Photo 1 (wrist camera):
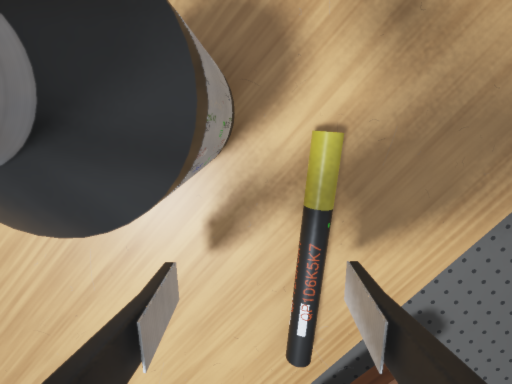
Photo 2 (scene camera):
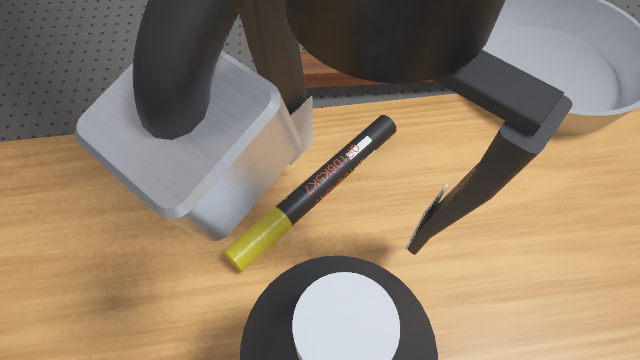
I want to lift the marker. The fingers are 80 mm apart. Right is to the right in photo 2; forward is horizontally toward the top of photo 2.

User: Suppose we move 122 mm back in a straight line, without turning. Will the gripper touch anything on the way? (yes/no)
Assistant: yes
